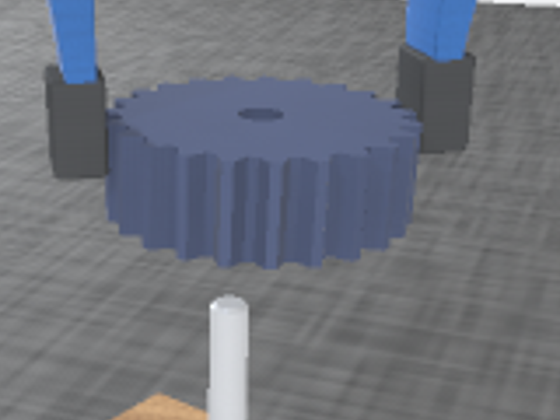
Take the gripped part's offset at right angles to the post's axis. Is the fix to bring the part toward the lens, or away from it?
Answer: Toward the lens, 4.8 mm.
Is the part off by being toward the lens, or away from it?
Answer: Away from the lens, 4.8 mm.
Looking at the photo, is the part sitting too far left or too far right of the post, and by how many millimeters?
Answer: Too far right, 4.3 mm
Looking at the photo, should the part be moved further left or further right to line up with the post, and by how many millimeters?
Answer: Further left, 4.3 mm
